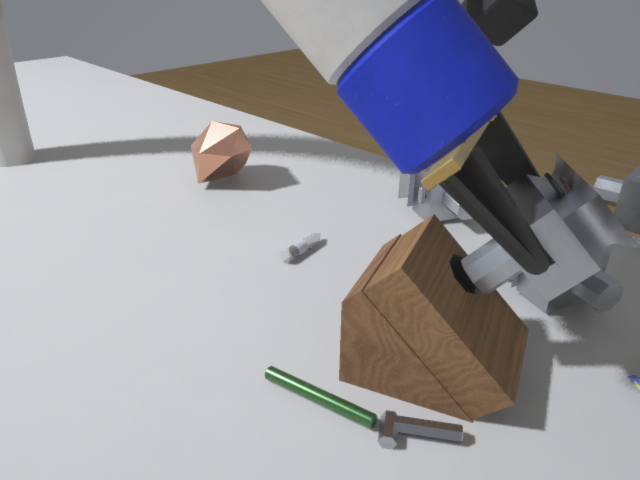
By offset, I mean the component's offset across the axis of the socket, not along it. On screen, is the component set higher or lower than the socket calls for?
lower
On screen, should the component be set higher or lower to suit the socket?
higher
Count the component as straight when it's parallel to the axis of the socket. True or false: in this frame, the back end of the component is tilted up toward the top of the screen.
True
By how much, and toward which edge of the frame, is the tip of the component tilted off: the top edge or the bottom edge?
5° toward the bottom edge
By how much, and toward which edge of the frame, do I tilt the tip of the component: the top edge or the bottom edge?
5° toward the top edge
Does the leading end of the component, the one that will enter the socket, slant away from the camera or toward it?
toward
